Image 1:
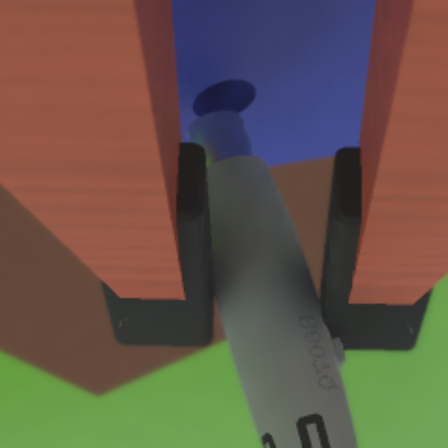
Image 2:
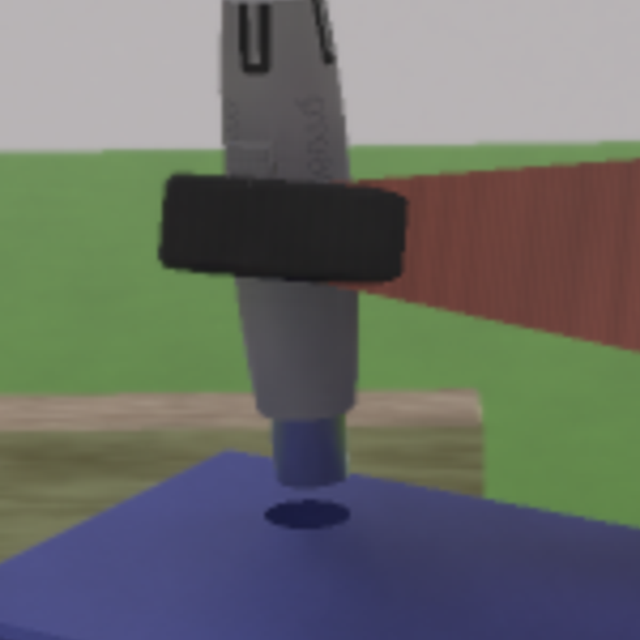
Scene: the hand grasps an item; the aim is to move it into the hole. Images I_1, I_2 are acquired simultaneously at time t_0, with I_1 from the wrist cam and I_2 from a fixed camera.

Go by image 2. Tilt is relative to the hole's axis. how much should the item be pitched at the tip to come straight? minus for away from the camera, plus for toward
-2.5°
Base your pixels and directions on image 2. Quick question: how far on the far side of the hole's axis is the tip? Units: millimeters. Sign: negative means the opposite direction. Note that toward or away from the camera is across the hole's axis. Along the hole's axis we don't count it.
2
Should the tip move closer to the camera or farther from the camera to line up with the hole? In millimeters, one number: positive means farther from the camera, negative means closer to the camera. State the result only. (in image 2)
-2
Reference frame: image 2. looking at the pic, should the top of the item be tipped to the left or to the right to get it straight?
right
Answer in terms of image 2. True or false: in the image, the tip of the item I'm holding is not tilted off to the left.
True
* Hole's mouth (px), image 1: (224, 100)
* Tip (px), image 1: (214, 125)
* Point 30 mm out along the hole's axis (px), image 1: (310, 354)
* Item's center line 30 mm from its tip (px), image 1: (295, 392)
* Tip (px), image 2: (312, 477)
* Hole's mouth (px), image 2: (307, 514)
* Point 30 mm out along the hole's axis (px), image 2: (300, 149)
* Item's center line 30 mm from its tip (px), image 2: (282, 110)
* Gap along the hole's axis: 3 mm
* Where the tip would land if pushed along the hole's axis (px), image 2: (313, 506)
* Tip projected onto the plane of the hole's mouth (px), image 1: (207, 105)
